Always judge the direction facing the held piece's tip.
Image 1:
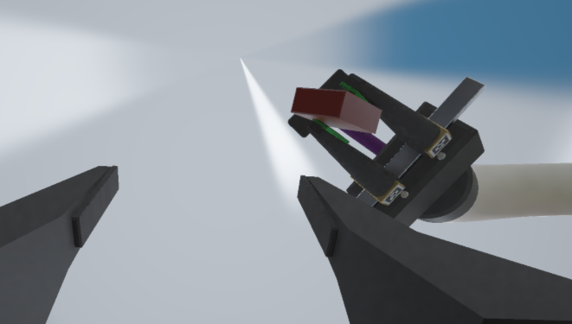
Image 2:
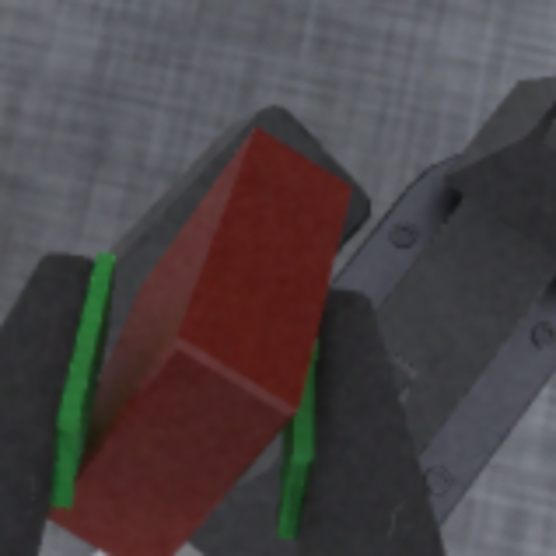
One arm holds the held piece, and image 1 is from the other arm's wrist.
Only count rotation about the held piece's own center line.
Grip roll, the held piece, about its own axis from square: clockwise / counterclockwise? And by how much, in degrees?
Counterclockwise, 25°

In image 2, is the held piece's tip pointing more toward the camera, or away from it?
Away

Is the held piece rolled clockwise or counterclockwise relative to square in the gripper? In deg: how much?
Counterclockwise, 25°
